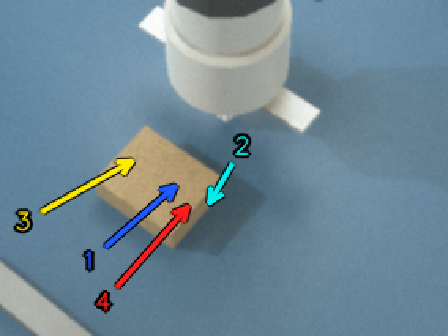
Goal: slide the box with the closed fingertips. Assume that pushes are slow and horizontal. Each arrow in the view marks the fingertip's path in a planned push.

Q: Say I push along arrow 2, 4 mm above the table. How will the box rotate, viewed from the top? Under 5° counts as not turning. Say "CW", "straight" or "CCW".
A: CW
